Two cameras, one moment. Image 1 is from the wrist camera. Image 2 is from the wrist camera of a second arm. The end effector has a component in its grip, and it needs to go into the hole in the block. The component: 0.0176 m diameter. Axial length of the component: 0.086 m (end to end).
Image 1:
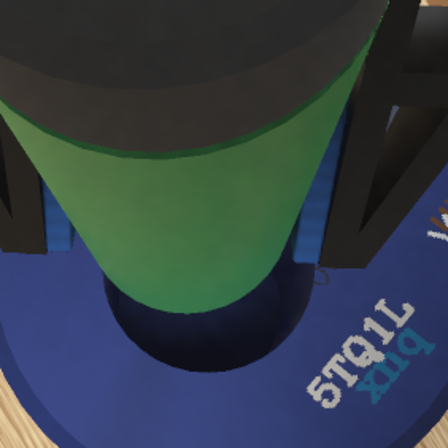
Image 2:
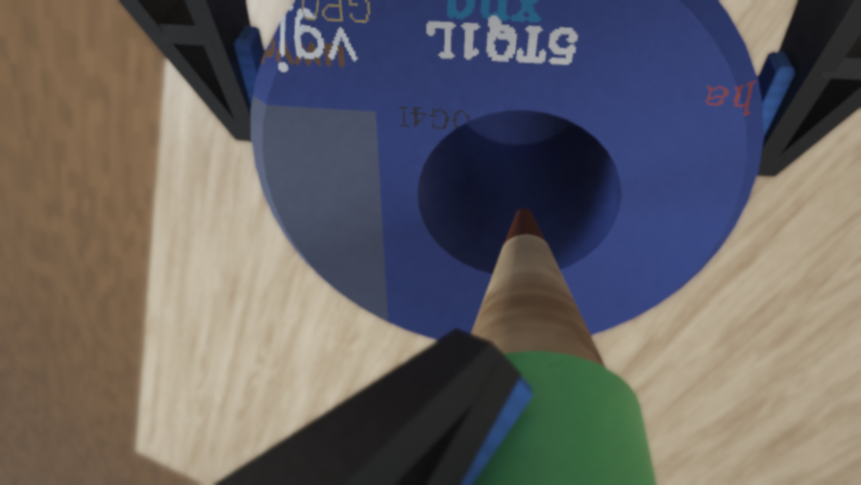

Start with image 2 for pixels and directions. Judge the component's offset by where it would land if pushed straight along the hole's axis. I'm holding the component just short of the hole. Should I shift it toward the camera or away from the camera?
I should shift it toward the camera.
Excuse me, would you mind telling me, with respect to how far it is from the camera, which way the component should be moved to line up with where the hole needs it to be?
Nearer the camera
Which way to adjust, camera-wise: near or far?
Near.
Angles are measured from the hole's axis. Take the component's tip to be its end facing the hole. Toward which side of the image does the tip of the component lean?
Left
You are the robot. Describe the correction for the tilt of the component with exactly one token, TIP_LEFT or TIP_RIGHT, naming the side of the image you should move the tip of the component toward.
TIP_RIGHT
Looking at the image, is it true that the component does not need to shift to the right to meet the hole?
Yes
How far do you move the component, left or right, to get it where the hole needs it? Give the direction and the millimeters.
0.9 mm left
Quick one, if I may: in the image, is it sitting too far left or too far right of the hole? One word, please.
right
